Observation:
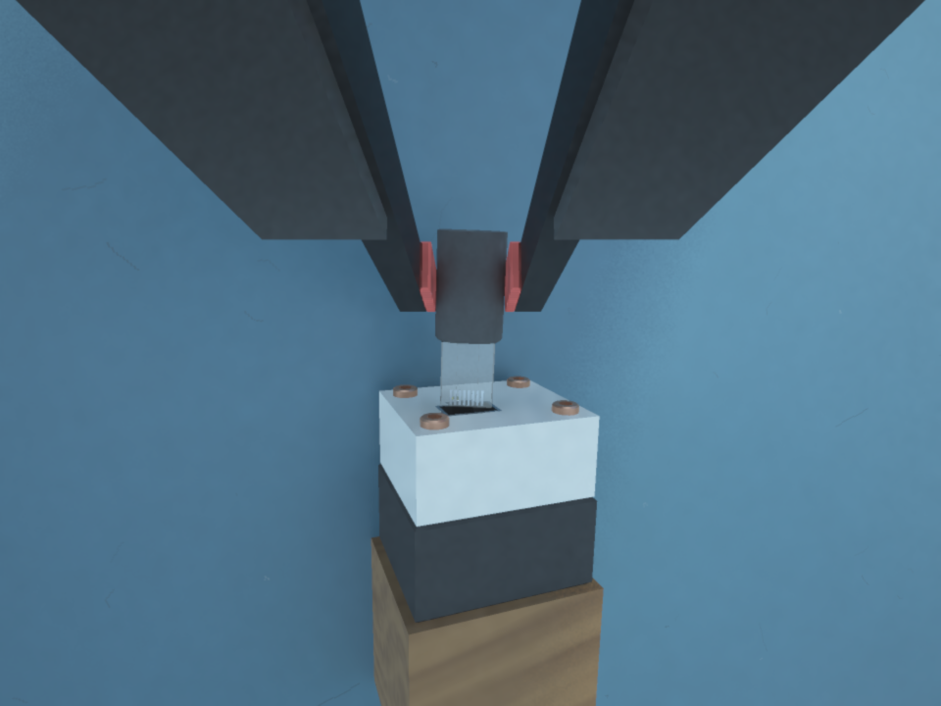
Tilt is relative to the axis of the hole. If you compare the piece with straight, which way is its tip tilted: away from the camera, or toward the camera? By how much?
Away from the camera, 3 degrees
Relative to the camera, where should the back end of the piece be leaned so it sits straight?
Away from the camera
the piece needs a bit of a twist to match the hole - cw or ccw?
ccw
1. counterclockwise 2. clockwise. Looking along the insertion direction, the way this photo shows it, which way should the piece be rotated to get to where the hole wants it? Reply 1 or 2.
1
